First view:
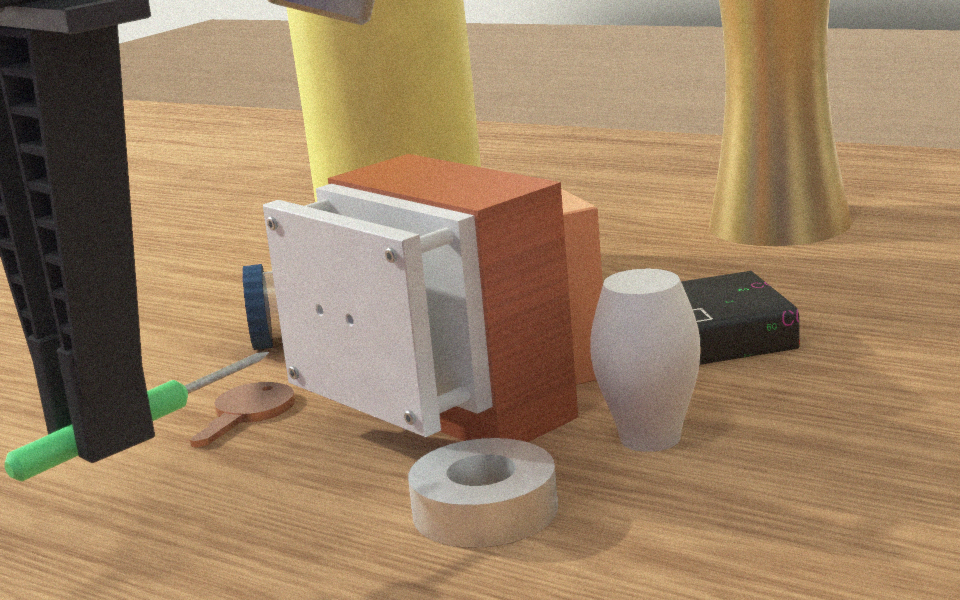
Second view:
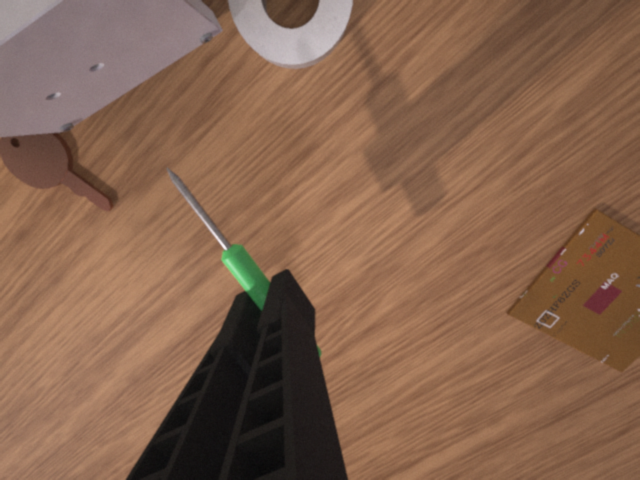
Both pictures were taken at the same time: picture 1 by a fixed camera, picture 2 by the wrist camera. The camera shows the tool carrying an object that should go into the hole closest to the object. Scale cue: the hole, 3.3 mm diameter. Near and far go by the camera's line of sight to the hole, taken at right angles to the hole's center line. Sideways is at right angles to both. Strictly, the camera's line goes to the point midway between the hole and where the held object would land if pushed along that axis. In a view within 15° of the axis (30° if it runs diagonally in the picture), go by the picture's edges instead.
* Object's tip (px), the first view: [268, 352]
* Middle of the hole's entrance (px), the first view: [349, 319]
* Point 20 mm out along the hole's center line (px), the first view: [298, 339]
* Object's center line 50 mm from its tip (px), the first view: [129, 415]
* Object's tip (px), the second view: [166, 167]
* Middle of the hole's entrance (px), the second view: [96, 67]
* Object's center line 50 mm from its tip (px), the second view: [259, 288]
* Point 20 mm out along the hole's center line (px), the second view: [141, 133]
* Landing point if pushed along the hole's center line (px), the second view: [98, 66]
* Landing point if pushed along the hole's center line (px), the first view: [350, 321]

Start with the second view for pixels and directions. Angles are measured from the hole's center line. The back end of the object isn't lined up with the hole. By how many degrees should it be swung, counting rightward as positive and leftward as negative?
-4°

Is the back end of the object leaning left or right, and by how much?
Right, 4°

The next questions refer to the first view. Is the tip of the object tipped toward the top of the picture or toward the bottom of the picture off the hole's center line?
Up

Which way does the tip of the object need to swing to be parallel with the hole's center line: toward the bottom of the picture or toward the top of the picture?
Down
